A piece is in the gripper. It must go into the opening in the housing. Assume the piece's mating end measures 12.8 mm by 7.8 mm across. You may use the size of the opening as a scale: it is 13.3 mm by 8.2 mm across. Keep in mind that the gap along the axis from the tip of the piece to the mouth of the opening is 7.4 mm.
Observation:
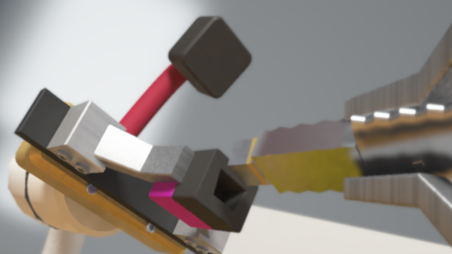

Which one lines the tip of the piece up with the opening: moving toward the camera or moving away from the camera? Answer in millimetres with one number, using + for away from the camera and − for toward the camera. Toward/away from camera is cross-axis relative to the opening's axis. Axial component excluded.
3

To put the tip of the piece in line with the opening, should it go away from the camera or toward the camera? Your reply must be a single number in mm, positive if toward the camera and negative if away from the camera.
-3

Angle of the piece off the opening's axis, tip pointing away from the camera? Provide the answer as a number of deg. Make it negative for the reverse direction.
-6

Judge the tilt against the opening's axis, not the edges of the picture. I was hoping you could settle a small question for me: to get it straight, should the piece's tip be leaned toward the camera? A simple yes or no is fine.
No

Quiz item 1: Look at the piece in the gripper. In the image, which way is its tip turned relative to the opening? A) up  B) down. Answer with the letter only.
B

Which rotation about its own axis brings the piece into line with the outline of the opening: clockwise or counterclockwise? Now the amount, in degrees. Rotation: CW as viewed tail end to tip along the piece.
4 deg counterclockwise

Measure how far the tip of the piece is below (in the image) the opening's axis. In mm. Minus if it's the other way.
-8

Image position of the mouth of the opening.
(229, 191)

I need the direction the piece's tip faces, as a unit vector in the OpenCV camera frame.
[-0.66, 0.01, 0.75]

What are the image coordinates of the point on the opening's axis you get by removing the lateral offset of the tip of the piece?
(247, 192)

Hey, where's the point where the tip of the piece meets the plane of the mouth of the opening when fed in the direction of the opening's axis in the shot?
(222, 166)
